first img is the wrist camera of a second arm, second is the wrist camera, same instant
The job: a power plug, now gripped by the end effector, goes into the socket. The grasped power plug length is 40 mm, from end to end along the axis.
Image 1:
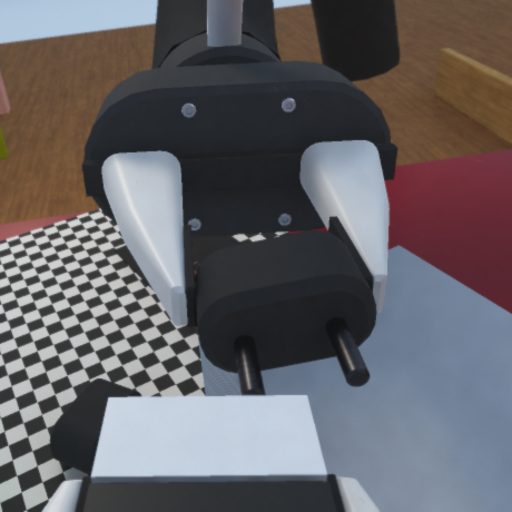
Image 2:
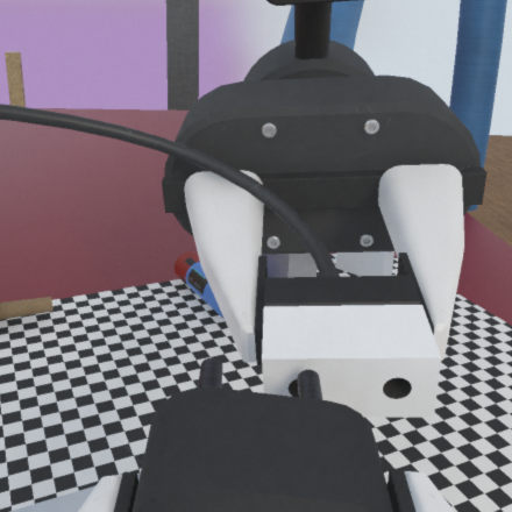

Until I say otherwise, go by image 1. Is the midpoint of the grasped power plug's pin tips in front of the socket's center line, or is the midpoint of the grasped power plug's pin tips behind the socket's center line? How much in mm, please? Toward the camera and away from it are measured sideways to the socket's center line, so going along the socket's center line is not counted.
4.8 mm in front
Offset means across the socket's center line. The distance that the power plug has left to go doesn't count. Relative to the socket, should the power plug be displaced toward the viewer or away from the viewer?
Away from the viewer
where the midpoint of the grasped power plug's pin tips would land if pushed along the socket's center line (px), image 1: (308, 399)
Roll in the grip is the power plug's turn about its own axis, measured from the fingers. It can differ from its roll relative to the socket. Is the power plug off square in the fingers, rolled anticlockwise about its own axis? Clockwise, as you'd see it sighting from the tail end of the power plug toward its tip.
no
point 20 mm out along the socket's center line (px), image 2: (361, 472)
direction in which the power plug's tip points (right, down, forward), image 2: [0.01, -0.41, 0.91]
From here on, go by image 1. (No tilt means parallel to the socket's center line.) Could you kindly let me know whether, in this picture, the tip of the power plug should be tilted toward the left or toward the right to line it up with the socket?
The tip should be tilted toward the left.
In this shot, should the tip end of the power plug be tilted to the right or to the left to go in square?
It should be tilted to the left.
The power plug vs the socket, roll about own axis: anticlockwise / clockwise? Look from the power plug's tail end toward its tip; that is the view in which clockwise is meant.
clockwise
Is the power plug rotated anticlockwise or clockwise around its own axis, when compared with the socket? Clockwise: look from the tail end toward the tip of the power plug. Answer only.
clockwise
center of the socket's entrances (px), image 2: (349, 388)
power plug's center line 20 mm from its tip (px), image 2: (261, 449)
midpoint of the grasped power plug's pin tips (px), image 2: (260, 371)
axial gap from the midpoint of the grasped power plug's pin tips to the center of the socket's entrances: 2.5 mm
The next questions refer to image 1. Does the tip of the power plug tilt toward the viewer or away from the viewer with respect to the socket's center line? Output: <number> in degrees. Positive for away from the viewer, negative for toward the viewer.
4
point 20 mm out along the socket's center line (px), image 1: (207, 362)
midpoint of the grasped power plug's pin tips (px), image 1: (306, 389)
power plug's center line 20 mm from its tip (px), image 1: (286, 322)
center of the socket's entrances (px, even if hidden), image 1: (208, 430)
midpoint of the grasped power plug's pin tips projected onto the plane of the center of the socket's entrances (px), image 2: (260, 362)
